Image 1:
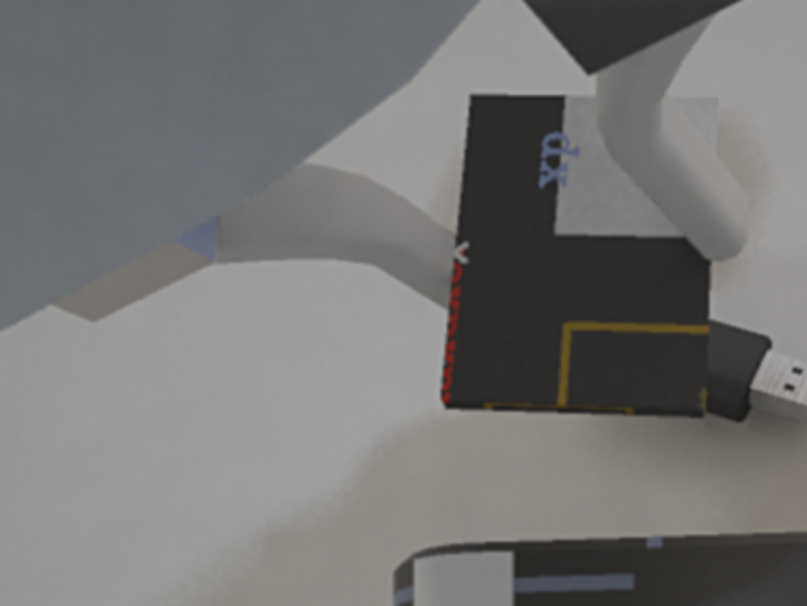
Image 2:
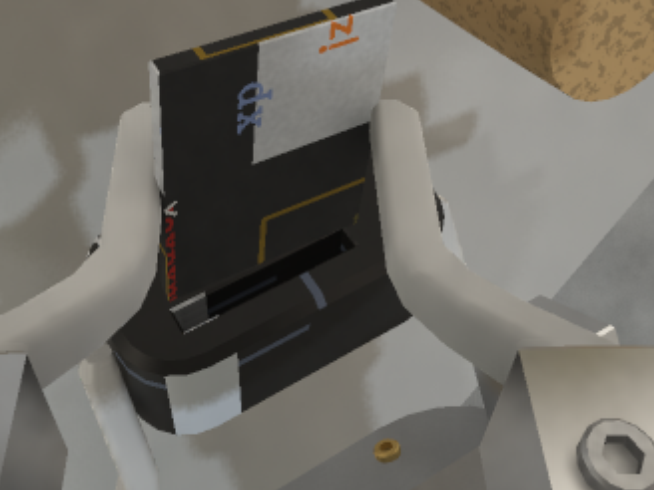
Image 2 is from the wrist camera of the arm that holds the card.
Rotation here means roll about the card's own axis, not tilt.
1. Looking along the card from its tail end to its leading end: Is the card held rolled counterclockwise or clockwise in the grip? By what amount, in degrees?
counterclockwise, 29°
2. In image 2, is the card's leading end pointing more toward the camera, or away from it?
away
